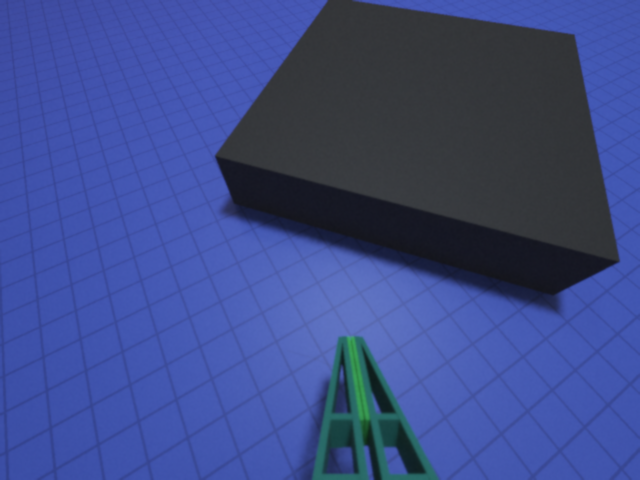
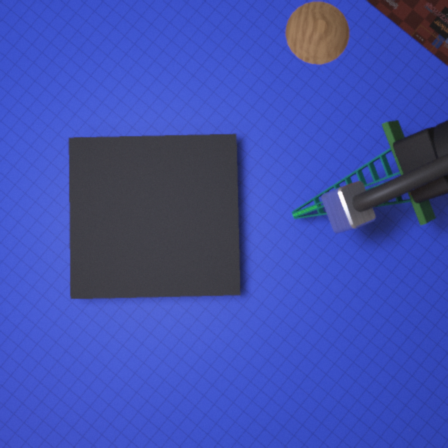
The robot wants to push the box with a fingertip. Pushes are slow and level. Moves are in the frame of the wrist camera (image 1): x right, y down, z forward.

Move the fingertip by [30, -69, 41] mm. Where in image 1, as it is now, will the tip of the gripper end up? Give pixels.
[405, 164]

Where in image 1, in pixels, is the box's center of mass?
[416, 112]

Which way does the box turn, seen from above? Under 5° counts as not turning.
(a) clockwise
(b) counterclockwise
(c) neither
c

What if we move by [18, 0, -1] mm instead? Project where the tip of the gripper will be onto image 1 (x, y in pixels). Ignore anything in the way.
[407, 347]

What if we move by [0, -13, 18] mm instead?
[345, 296]

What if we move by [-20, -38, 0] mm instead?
[288, 228]

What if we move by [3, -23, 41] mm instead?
[347, 264]

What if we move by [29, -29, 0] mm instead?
[440, 256]

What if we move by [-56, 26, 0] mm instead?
[174, 427]
